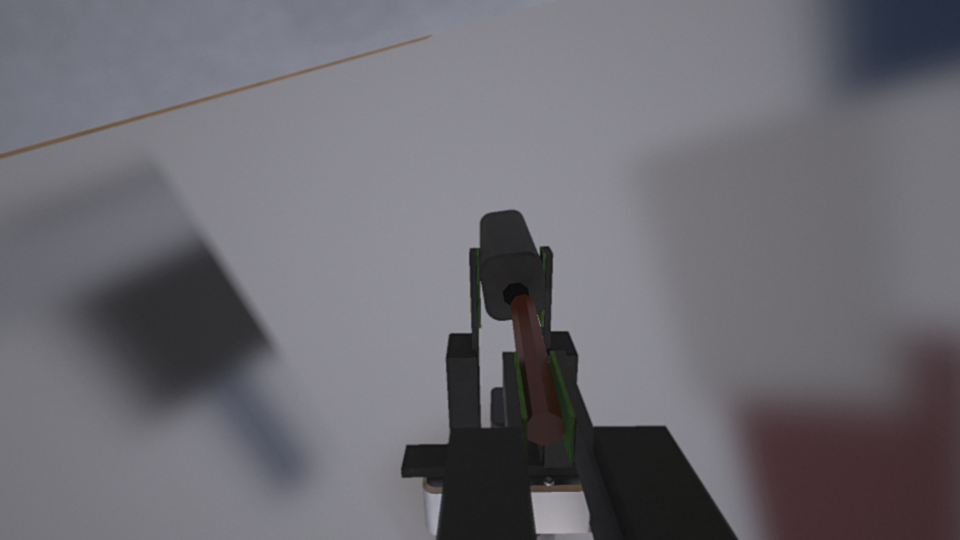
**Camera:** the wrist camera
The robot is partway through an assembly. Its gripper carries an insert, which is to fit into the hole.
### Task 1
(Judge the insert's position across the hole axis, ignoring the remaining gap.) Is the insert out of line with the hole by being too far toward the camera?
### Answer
No
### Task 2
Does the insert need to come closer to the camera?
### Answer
Yes.
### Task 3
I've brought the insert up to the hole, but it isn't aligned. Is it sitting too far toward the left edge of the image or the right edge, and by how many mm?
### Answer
The right edge, 2 mm
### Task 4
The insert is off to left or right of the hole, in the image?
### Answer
Right
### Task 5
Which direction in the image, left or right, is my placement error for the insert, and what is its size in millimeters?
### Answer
Right, 2 mm
